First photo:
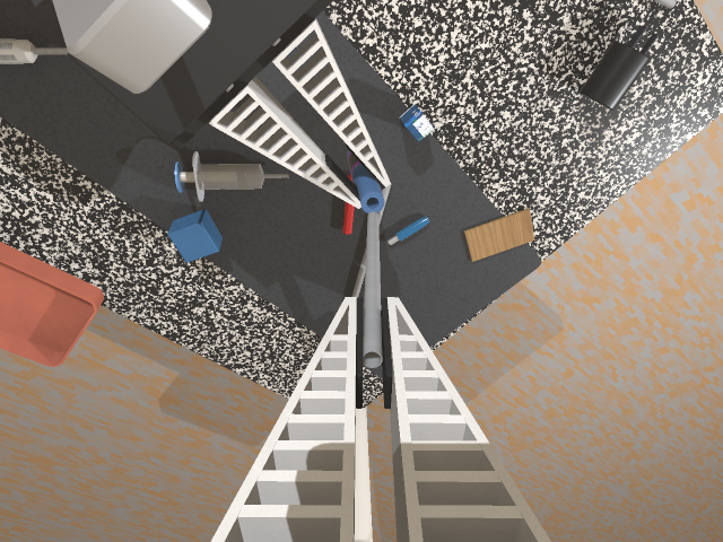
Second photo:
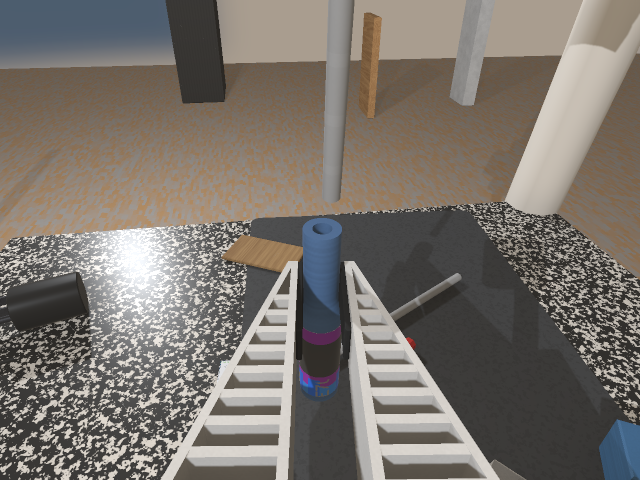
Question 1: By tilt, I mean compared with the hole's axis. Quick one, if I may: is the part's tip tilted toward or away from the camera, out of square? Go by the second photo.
Away
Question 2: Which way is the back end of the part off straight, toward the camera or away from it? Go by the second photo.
Toward the camera, by 10°.
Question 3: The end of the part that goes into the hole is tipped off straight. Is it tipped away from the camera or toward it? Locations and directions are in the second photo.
away
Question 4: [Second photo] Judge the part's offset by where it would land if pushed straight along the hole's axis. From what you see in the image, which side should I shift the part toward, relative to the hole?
The left
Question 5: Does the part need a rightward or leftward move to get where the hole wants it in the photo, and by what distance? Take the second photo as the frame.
Leftward, 2.8 mm
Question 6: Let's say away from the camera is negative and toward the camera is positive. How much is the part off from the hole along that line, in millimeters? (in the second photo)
-2.0 mm
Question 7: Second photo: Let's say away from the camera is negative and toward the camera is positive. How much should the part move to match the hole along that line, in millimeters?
+2.0 mm
